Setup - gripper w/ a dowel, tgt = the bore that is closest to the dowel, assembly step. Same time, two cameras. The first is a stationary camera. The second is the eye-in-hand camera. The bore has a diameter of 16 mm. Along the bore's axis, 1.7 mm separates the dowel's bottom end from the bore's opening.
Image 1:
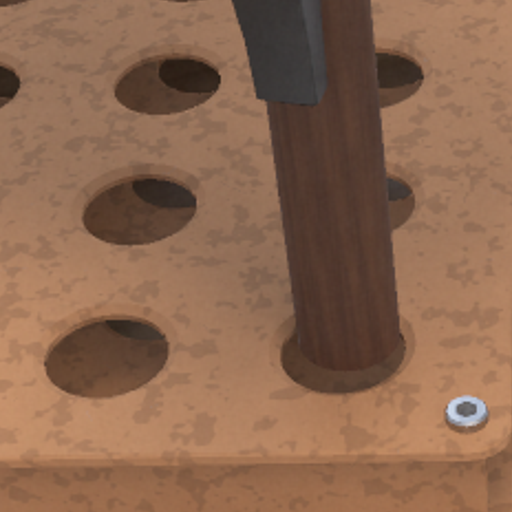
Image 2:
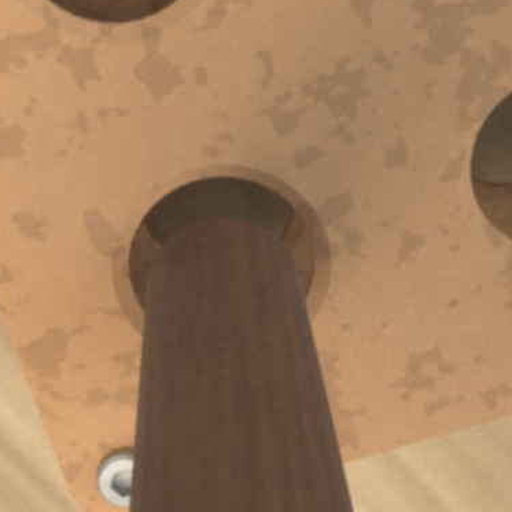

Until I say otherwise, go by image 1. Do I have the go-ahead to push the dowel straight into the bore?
Yes. It's lined up and straight, so slide it straight in.
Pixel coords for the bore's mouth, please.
x=342, y=346
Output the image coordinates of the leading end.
x=349, y=336
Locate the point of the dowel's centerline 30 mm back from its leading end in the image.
x=327, y=141
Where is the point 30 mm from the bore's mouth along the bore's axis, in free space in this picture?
x=319, y=153
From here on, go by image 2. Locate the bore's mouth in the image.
x=222, y=268
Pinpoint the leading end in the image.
x=223, y=289
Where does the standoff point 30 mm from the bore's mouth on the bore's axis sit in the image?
x=236, y=468
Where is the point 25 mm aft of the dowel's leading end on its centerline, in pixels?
x=236, y=454
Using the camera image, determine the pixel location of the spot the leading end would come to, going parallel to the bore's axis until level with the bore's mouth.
x=223, y=280
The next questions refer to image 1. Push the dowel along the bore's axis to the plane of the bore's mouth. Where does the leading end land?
x=350, y=347
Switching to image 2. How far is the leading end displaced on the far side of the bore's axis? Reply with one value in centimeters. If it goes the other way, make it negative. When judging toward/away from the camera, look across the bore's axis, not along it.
0.1
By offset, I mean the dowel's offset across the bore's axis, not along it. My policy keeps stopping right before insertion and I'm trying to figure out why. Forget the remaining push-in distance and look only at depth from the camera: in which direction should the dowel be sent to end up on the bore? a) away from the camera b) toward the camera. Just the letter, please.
b
